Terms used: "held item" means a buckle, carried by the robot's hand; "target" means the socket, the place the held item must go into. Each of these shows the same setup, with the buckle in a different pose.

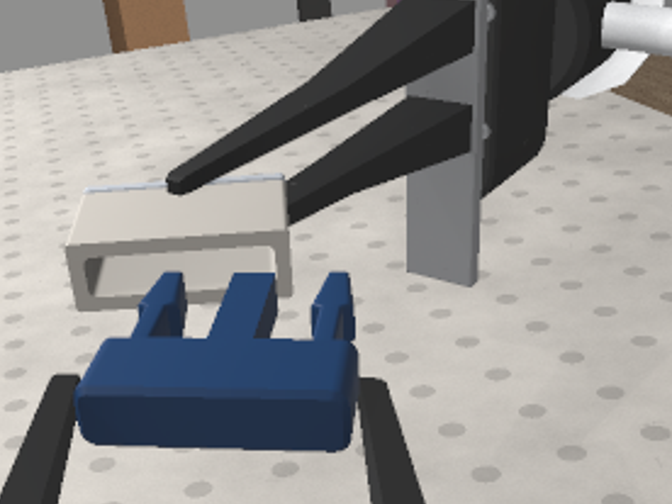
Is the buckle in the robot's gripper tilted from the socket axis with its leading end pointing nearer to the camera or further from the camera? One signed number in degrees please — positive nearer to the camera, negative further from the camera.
1
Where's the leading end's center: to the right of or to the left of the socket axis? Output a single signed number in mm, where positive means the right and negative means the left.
14.2
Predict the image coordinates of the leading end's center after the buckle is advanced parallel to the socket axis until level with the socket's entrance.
(256, 233)
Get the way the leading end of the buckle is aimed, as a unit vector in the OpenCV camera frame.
[0.14, -0.54, 0.83]

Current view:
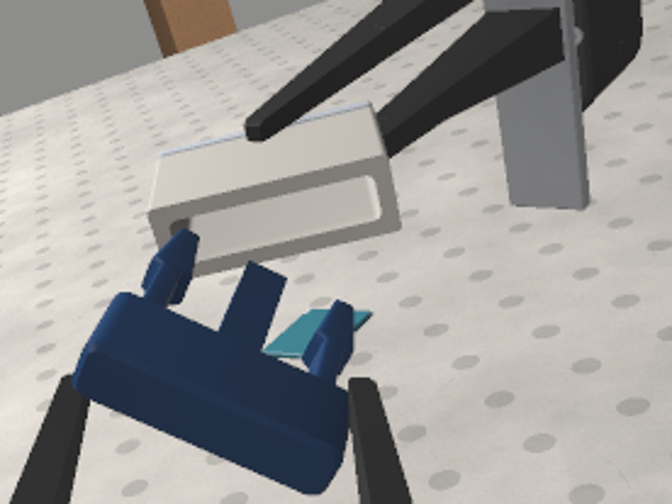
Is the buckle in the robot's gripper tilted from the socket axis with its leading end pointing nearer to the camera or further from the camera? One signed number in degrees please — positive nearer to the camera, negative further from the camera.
3
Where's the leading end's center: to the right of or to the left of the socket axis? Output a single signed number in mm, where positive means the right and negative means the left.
-2.9
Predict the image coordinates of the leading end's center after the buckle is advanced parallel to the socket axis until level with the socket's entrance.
(260, 257)
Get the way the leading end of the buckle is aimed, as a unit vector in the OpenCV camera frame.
[0.17, -0.58, 0.80]

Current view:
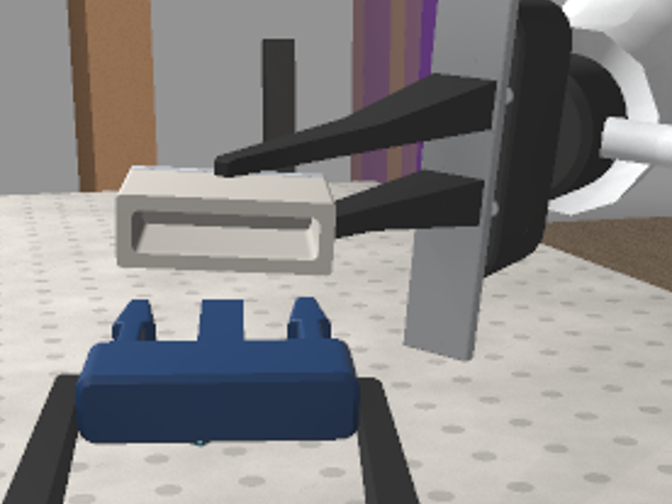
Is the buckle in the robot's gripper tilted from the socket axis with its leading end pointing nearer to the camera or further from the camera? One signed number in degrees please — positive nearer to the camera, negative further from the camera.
0
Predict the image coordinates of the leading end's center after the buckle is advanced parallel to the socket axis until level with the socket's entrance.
(225, 271)
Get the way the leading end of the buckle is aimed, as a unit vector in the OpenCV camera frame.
[-0.04, -0.38, 0.92]
